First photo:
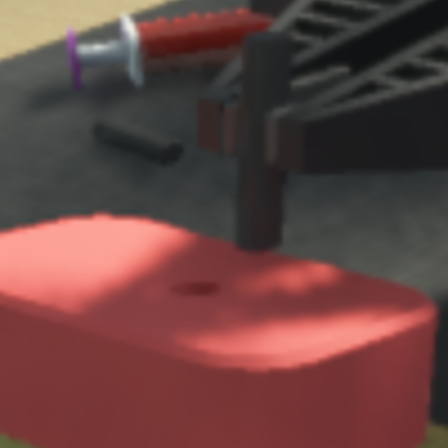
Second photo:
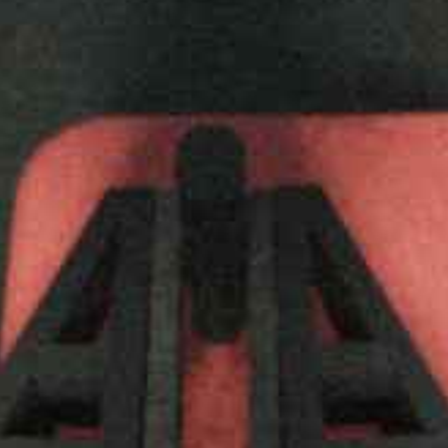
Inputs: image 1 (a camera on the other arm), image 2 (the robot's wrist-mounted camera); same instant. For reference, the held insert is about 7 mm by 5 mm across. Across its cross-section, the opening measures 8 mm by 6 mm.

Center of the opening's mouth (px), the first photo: (198, 288)
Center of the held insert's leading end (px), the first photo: (258, 246)
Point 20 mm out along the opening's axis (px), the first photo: (203, 135)
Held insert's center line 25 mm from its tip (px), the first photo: (267, 52)
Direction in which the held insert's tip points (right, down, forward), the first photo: [-0.04, 0.89, 0.45]
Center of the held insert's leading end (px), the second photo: (219, 313)
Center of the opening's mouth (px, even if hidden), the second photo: (267, 279)
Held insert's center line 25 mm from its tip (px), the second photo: (211, 176)
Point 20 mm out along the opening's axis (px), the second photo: (280, 187)
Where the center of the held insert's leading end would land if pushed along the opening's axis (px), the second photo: (219, 333)
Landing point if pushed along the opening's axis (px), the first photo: (256, 288)

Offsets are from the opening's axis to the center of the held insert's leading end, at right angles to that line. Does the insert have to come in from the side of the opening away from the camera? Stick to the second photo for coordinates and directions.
No

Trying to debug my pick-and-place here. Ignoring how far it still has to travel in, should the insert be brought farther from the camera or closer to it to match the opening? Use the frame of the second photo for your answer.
Farther

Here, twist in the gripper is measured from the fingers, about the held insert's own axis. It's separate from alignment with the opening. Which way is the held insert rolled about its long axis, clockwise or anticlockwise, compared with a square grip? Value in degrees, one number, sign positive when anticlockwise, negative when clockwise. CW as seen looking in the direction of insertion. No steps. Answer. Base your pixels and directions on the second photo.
0

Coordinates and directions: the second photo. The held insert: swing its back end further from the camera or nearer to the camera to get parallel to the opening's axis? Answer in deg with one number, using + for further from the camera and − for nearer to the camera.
-2

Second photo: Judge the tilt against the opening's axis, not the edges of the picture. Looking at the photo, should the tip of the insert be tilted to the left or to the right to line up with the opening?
To the left.

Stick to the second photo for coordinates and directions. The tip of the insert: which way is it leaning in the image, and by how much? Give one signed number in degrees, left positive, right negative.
-3°

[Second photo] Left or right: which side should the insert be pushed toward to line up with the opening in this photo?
right

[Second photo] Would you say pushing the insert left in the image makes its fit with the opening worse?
Yes
